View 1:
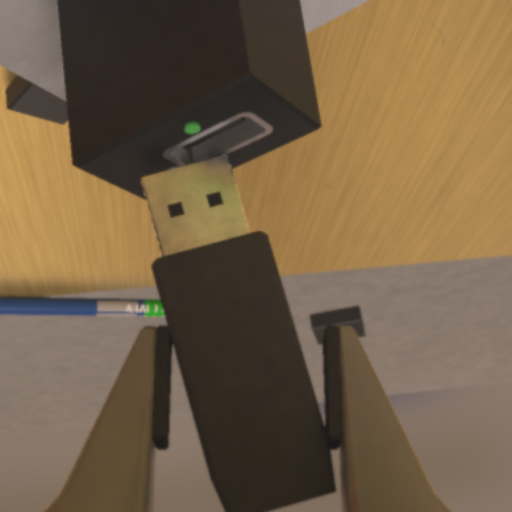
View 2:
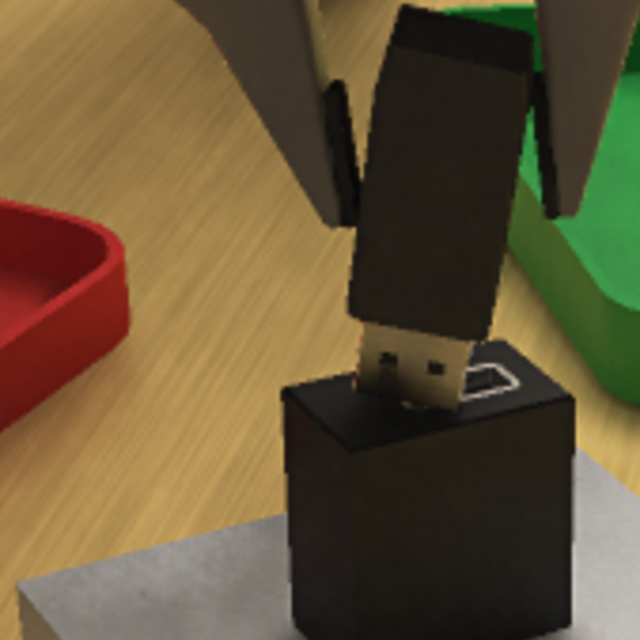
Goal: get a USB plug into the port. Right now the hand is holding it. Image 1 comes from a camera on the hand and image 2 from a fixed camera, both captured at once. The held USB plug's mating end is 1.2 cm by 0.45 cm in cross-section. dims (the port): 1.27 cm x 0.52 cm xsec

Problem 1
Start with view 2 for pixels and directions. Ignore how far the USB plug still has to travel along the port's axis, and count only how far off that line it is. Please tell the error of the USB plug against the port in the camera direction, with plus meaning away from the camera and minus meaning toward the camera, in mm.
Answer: -4 mm

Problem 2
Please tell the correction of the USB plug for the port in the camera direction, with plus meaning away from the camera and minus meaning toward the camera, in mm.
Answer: +4 mm

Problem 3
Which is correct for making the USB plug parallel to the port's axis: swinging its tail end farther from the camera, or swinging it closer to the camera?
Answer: Farther

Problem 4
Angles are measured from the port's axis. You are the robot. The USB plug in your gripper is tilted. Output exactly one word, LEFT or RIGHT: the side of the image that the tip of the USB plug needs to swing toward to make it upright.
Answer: RIGHT

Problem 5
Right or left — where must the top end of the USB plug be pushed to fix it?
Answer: It must be pushed to the left.

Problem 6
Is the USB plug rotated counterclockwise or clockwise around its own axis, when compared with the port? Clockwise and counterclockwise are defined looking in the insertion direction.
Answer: Clockwise

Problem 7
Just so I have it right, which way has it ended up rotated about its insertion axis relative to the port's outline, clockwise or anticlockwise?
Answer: Clockwise
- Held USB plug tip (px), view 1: (184, 170)
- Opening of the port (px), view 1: (217, 141)
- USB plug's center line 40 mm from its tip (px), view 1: (267, 457)
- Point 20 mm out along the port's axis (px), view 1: (236, 284)
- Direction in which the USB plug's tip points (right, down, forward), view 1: [-0.28, -0.95, 0.12]
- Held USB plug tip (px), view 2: (409, 391)
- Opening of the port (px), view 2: (455, 386)
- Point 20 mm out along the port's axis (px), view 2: (454, 231)
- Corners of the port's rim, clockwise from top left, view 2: (395, 389), (492, 366), (514, 384), (416, 408)
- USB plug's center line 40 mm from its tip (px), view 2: (454, 92)
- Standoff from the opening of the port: 1 mm
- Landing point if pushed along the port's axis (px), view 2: (409, 401)
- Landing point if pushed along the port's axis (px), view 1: (183, 162)

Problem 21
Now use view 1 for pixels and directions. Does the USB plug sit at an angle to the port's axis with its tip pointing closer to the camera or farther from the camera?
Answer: Closer

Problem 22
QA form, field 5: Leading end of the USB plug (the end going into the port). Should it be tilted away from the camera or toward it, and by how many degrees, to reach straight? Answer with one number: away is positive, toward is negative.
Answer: 8°
